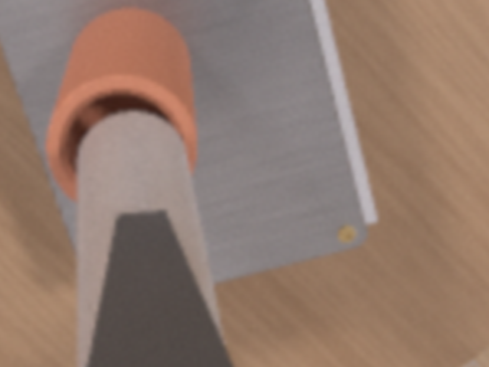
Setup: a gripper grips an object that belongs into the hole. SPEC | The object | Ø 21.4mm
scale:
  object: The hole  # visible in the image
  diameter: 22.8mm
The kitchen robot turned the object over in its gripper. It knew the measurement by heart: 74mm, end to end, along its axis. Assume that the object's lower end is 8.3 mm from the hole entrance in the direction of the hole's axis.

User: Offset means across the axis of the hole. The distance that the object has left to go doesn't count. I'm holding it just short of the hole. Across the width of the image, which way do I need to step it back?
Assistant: To the left.
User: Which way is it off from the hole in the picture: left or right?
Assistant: Right
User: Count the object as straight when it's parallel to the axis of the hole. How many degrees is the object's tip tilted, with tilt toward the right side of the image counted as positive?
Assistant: -4°
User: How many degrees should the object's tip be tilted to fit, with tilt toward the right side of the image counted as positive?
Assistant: 4°
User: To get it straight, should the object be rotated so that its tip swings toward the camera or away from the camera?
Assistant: Away from the camera
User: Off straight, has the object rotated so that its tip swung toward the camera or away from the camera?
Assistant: Toward the camera
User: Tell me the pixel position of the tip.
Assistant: (132, 162)
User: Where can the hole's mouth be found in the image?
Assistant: (121, 149)
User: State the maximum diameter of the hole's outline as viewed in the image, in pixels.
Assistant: 112
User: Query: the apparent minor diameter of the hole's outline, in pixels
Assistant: 105
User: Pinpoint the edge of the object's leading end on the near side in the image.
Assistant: (136, 112)
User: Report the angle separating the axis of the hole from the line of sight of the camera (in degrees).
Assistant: 20
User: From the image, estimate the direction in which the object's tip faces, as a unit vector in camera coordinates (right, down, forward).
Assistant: [0.01, -0.49, 0.87]
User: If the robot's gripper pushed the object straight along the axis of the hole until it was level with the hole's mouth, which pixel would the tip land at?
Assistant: (133, 148)
